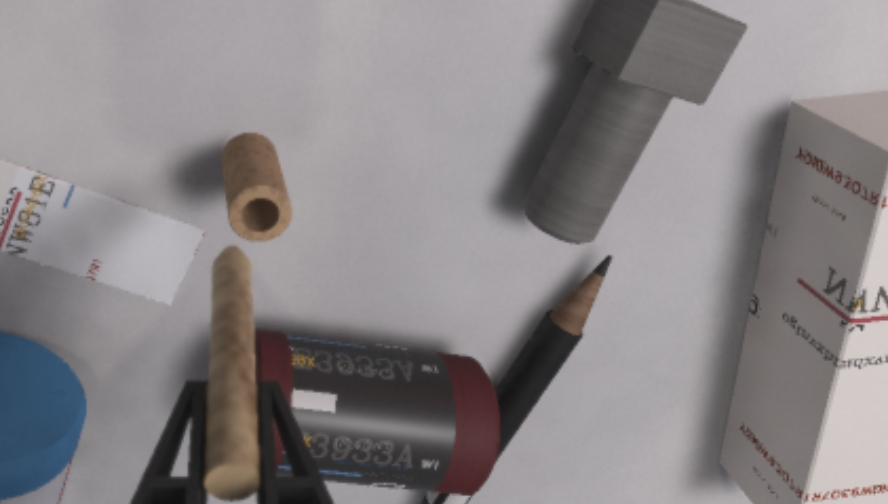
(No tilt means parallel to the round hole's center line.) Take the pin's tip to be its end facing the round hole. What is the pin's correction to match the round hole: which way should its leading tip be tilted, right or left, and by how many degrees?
Left, 4 degrees

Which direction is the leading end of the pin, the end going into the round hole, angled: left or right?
right

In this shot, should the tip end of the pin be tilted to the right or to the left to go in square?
It should be tilted to the left.

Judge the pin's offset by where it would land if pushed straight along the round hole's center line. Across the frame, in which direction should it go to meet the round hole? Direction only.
right

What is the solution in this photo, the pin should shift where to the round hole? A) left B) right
B

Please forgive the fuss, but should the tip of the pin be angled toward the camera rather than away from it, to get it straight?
No

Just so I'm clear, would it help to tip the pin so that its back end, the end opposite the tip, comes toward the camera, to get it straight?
Yes

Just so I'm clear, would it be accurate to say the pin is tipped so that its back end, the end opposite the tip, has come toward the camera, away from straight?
No
